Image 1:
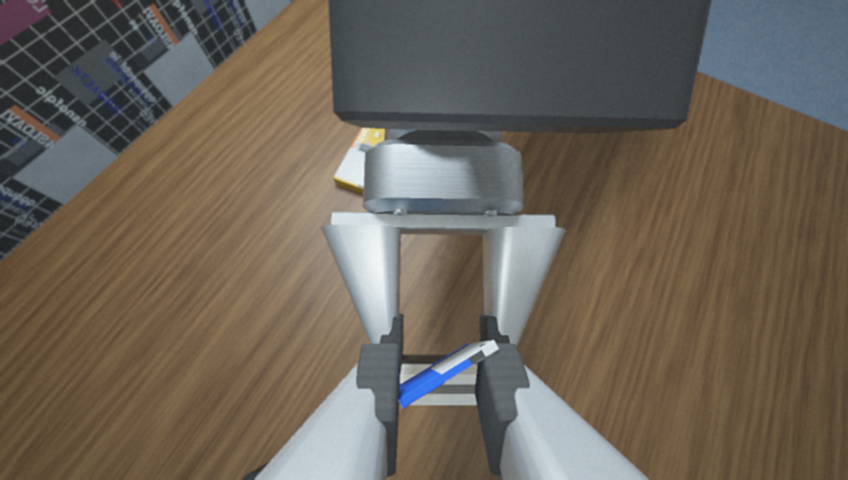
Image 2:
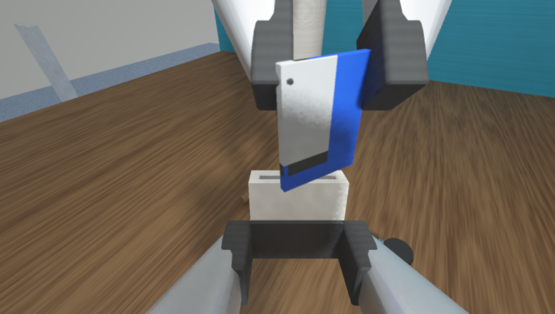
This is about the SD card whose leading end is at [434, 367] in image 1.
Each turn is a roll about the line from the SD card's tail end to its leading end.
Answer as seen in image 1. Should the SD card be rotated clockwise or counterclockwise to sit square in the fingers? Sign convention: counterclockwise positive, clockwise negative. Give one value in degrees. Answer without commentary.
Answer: -29
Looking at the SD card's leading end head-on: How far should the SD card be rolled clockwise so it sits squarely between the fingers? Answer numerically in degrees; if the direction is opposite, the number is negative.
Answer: -29
